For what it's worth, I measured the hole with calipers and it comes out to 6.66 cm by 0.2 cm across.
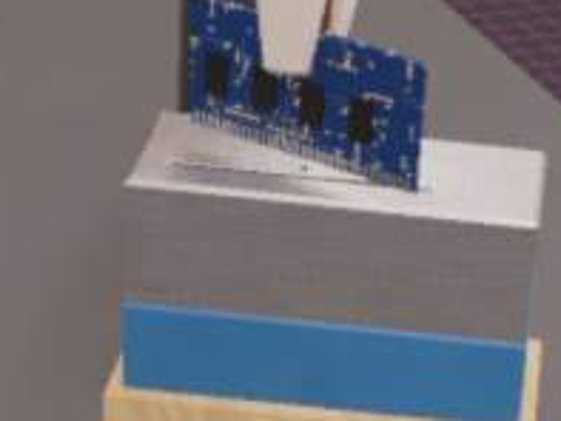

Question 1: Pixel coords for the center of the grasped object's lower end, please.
x=302, y=156
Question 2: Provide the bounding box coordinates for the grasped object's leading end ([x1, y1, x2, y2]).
[194, 121, 413, 194]
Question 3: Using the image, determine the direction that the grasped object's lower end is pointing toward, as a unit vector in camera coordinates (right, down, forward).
[-0.10, 0.84, 0.54]
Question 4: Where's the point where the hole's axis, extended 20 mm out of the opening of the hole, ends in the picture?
x=304, y=104
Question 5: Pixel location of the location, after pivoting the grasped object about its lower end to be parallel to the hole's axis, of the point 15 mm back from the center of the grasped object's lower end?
x=304, y=102
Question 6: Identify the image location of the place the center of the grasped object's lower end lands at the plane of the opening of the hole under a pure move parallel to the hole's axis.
x=301, y=173
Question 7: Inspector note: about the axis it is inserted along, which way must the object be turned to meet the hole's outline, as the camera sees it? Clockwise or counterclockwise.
counterclockwise
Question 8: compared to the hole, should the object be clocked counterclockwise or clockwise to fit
counterclockwise
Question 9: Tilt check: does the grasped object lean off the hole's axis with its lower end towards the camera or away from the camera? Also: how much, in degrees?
3° away
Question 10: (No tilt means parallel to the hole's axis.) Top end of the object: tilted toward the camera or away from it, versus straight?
Toward
